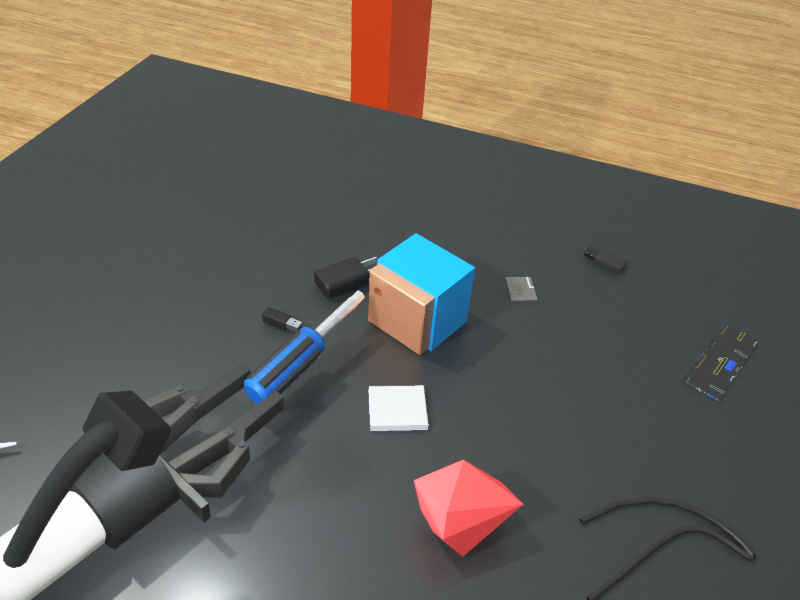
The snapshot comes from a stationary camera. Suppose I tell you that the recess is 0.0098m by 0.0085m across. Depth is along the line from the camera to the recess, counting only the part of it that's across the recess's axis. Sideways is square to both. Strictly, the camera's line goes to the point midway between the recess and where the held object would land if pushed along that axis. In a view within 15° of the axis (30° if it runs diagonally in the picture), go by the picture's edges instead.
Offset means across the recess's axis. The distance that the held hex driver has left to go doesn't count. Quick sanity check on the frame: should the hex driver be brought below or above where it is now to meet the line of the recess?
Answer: Below
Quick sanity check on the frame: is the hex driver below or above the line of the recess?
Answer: Above
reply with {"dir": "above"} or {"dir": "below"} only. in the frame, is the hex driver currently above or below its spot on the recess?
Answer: {"dir": "above"}
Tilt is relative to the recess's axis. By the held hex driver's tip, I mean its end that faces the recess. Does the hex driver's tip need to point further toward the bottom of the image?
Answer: Yes
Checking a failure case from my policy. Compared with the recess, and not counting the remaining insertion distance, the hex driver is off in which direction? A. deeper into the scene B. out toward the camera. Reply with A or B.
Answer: A
